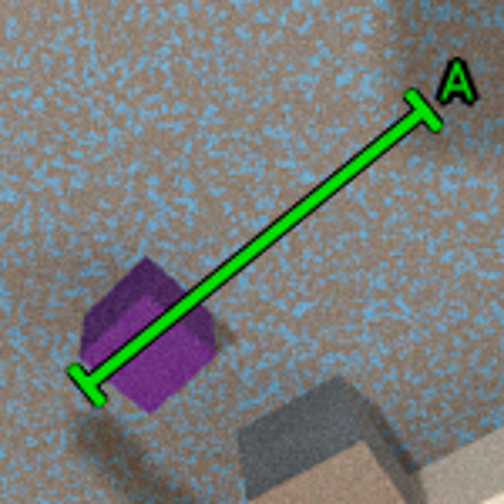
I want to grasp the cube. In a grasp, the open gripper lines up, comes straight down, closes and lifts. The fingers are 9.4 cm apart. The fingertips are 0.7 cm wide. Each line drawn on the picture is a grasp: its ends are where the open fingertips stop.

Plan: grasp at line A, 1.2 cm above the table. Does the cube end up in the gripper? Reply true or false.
true
